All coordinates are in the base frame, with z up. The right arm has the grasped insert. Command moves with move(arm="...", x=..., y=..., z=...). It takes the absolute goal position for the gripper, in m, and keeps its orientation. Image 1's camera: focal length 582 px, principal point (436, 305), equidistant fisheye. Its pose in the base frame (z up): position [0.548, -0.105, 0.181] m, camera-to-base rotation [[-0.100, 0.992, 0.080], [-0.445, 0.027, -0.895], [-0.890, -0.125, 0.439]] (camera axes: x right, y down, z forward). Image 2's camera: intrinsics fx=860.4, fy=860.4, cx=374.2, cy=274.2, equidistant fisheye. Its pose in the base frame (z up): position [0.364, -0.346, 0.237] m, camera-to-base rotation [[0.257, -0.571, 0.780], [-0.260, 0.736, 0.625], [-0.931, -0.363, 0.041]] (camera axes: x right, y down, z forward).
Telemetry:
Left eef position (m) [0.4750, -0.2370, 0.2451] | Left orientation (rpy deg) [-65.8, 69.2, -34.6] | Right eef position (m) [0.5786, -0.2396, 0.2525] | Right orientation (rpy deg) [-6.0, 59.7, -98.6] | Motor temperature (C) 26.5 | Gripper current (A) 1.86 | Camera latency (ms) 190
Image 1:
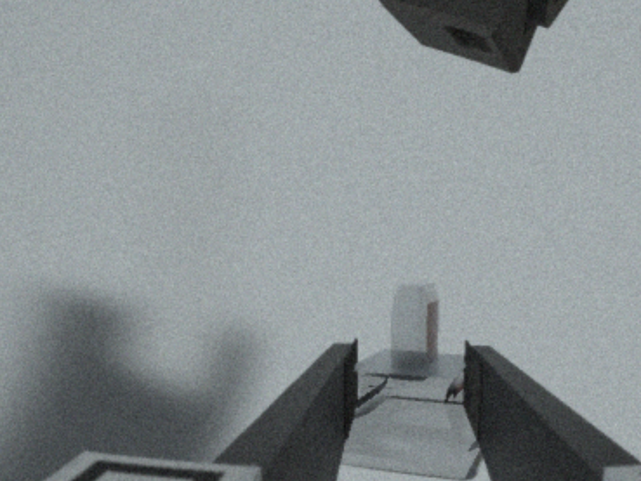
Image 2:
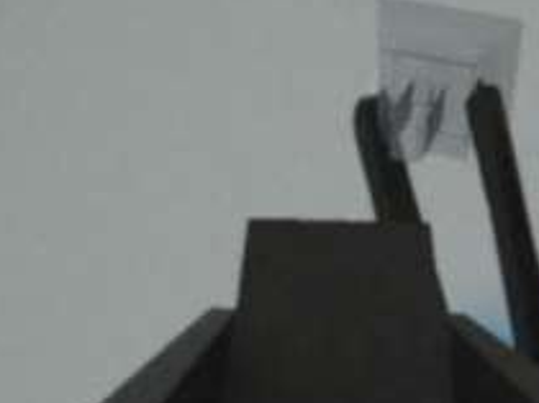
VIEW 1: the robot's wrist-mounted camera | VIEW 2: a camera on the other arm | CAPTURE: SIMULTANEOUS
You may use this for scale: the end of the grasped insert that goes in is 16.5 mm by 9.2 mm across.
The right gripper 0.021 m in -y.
move(arm="right", x=0.5786, y=-0.2606, z=0.2525)
